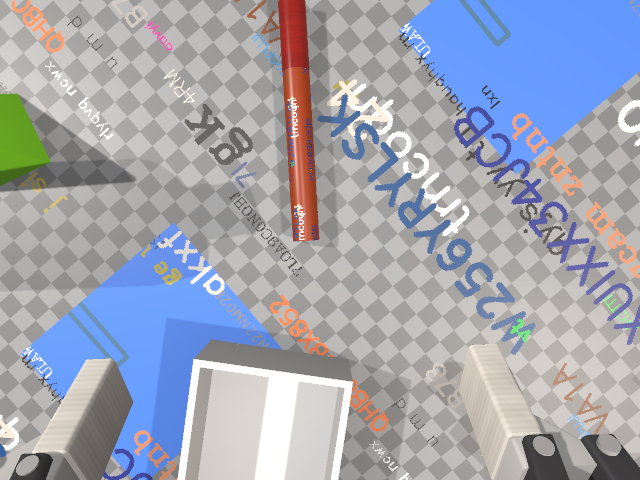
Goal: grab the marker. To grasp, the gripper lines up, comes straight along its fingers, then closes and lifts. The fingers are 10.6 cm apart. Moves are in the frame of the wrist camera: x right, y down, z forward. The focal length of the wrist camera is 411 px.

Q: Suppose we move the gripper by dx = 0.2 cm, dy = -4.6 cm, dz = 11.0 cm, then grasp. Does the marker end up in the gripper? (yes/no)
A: no

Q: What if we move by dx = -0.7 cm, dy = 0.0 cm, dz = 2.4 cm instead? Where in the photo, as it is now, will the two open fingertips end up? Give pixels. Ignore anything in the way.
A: (136, 359) and (420, 348)

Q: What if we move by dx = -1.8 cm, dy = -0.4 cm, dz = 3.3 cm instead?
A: (119, 343) and (387, 332)
